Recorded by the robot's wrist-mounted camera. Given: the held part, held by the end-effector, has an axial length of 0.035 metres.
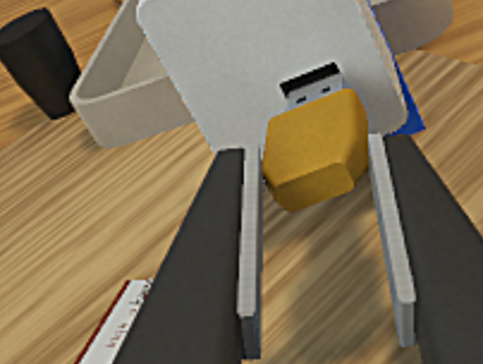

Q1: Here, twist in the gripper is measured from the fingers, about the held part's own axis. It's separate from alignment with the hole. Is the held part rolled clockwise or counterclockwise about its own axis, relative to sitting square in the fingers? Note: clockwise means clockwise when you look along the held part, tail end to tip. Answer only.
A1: Counterclockwise

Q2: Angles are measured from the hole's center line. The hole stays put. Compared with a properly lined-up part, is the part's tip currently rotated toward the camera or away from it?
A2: The tip is rotated 5° away from the camera.

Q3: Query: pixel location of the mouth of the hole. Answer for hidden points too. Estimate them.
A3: x=311, y=82

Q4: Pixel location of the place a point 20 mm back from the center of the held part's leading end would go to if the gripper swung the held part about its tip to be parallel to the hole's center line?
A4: x=324, y=148

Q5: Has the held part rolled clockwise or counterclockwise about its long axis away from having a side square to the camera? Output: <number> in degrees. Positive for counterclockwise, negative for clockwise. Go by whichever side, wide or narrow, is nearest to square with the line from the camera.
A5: 27

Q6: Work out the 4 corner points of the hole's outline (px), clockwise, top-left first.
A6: x=278, y=84, x=334, y=61, x=344, y=81, x=288, y=103

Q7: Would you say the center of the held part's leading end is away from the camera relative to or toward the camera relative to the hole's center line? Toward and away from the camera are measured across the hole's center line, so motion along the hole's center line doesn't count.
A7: Away

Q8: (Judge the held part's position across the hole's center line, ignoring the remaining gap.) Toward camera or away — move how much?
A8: 1 mm toward the camera.

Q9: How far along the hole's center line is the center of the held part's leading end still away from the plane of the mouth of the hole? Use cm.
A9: 0.2 cm

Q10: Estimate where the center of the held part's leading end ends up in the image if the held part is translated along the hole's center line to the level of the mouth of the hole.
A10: x=318, y=86

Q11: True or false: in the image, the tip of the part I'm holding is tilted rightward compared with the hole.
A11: True

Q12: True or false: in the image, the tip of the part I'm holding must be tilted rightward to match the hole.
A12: False

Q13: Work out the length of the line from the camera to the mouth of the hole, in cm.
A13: 17.7 cm

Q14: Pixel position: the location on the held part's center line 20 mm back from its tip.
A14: x=316, y=140

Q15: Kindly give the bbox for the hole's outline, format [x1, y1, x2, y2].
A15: [278, 61, 344, 103]

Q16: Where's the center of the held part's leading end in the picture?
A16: x=318, y=91
